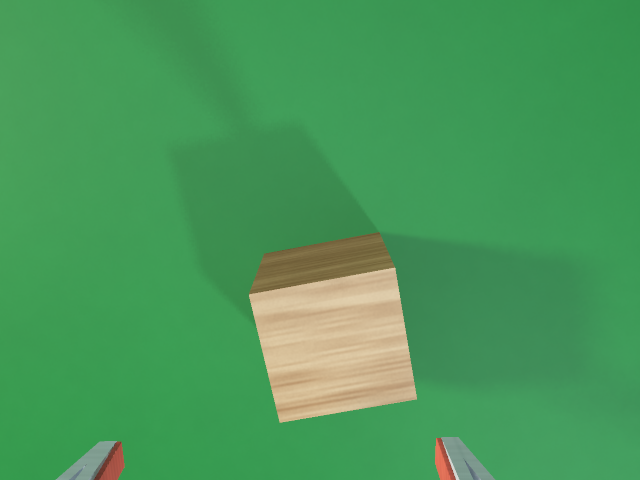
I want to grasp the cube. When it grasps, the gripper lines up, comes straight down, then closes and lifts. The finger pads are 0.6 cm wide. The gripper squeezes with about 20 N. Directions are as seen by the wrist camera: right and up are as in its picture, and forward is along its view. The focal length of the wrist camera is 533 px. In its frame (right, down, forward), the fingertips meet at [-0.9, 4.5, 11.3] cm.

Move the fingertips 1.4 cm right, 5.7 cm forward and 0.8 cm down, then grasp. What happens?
The fingers miss it, and close on air.

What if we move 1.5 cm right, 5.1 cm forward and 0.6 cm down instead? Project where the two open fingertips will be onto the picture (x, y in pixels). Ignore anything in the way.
[232, 406] and [446, 403]

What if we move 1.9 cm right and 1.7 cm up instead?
[215, 374] and [527, 370]

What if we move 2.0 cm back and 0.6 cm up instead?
[81, 467] and [460, 463]

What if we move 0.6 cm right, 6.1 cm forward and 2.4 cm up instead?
[210, 304] and [413, 301]

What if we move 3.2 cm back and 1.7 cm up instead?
[47, 425] and [480, 420]
